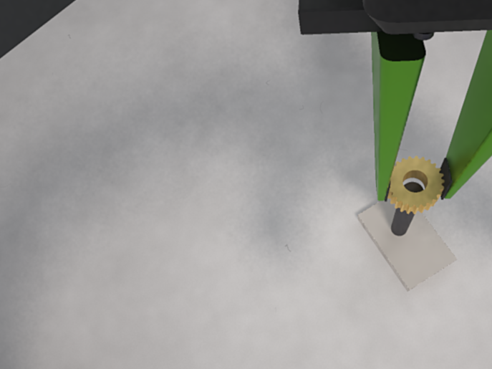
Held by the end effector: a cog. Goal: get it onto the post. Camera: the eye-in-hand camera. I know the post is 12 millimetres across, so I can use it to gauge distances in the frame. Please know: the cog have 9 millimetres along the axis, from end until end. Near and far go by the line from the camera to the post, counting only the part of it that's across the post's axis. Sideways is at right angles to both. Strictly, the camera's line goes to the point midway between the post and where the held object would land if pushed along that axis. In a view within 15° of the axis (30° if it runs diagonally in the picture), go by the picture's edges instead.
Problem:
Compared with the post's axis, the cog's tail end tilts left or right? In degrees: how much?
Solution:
0.0°
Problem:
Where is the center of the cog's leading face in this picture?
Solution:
(412, 188)
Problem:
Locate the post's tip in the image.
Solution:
(412, 192)
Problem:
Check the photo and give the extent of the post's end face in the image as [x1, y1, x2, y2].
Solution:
[401, 181, 424, 202]
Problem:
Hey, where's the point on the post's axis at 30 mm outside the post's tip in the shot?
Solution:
(423, 163)
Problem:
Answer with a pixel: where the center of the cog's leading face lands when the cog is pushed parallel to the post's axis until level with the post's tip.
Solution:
(412, 190)
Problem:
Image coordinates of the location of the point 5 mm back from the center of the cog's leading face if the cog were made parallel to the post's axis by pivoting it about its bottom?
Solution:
(414, 184)
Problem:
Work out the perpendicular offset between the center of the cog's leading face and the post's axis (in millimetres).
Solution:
1.2 mm
